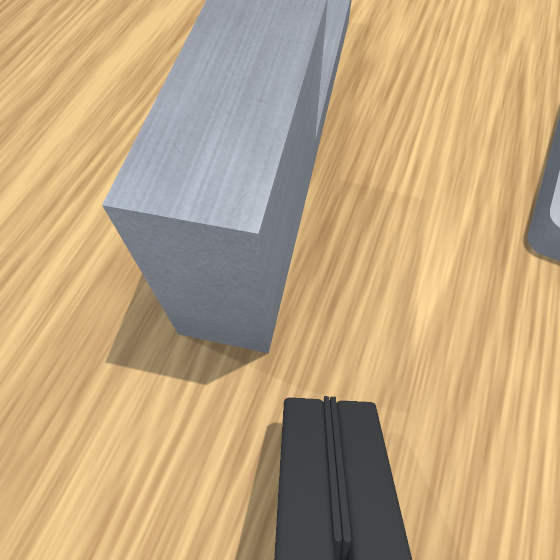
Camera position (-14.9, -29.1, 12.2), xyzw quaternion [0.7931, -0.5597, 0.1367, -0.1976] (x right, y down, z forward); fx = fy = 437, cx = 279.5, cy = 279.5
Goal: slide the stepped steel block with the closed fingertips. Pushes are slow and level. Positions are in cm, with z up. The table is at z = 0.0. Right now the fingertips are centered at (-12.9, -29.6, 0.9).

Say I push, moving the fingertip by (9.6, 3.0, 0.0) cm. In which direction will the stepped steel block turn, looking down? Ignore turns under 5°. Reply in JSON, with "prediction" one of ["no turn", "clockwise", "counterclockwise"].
{"prediction": "no turn"}
